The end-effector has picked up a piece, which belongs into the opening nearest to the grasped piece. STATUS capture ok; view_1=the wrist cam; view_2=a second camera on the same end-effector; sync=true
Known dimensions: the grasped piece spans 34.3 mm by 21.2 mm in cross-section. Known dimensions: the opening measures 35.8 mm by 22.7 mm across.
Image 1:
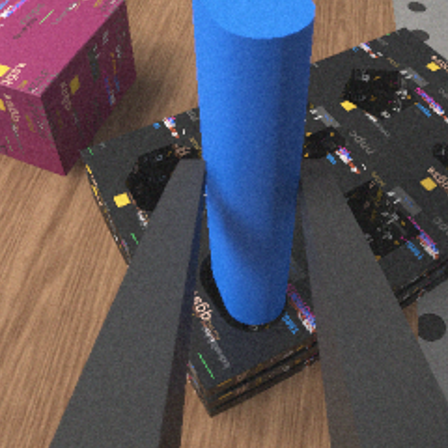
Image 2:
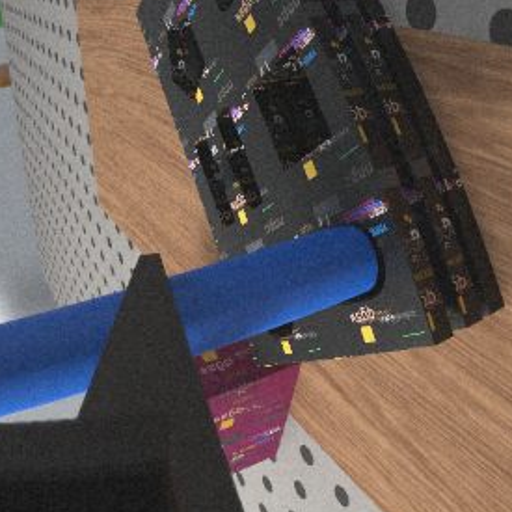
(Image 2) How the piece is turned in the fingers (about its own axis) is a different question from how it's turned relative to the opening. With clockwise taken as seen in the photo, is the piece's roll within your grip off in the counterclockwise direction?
Yes
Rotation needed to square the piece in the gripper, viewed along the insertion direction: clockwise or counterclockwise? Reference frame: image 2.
Clockwise
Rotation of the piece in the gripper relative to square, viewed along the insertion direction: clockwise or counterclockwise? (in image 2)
Counterclockwise
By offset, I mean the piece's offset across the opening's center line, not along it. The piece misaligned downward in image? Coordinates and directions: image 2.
No
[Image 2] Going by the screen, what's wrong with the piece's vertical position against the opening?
It's high
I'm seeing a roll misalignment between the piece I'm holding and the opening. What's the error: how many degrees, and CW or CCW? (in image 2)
10° CW
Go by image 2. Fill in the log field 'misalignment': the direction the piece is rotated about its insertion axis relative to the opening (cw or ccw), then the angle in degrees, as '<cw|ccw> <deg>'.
cw 10
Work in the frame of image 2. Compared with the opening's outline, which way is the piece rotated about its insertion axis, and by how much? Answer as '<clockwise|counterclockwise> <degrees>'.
clockwise 10
